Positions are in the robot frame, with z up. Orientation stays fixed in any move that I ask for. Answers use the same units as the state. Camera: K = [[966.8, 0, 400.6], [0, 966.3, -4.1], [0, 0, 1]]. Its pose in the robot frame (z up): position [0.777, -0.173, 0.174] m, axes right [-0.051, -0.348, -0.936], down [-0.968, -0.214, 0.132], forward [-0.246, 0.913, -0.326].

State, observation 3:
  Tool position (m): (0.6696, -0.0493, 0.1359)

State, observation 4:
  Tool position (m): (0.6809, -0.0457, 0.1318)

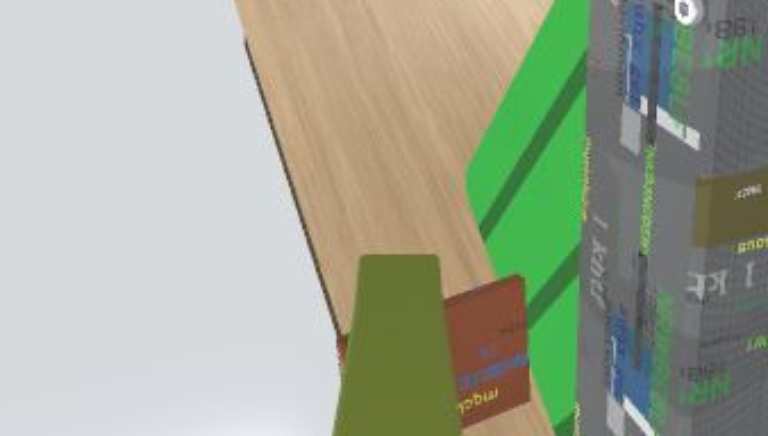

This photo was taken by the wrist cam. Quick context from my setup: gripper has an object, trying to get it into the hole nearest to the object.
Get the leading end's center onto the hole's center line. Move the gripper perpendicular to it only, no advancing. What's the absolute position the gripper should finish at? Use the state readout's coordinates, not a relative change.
(0.6783, -0.0441, 0.1318)
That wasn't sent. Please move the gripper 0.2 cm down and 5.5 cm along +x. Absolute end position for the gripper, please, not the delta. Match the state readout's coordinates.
(0.7359, -0.0457, 0.1298)
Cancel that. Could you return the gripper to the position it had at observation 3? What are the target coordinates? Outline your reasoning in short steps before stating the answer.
Now at (0.6809, -0.0457, 0.1318)
Move by (-0.0113, -0.0036, 0.0041)
x: 0.6809 - 0.0113 = 0.6696
y: -0.0457 - 0.0036 = -0.0493
z: 0.1318 + 0.0041 = 0.1359
Answer: (0.6696, -0.0493, 0.1359)
